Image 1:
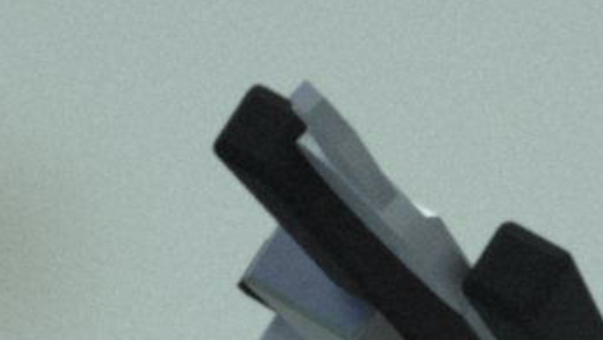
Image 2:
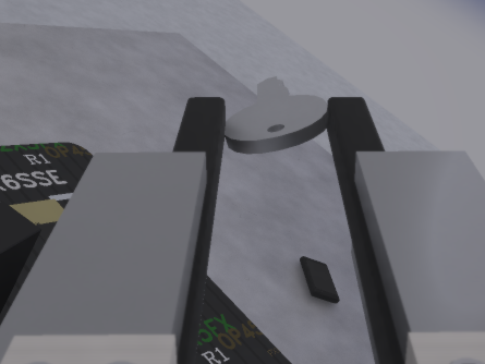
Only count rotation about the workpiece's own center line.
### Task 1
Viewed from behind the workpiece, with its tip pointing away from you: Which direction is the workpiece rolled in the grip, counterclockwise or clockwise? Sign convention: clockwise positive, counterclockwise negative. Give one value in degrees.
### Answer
-13
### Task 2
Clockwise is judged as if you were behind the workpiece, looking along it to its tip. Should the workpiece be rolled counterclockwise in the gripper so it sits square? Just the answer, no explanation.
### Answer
No
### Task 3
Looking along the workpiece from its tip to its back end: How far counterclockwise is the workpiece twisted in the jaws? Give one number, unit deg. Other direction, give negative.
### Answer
-13
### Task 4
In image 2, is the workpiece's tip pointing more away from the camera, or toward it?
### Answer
Away
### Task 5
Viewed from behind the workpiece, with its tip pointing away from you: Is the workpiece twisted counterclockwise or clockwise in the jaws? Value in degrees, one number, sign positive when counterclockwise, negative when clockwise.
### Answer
13
